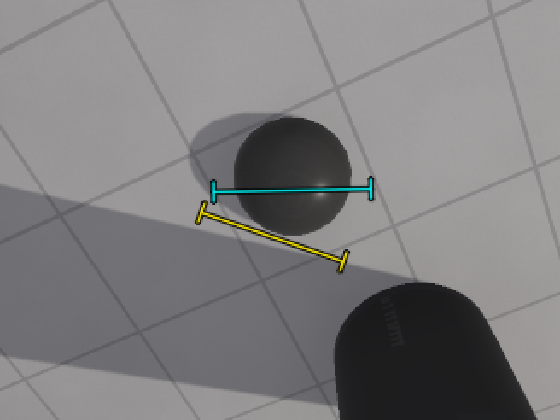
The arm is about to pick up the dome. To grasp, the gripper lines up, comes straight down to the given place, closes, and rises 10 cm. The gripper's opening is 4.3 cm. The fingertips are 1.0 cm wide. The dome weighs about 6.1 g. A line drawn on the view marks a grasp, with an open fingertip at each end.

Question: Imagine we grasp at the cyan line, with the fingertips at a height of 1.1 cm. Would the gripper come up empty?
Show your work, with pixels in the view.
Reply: Open fingertips: [213, 191] and [371, 188]
Way in: clear.
The fingers overlap it by 0.6 cm from their tips.
They meet a corner or a slope.
That's too steep for friction to hold.
Answer: Yes
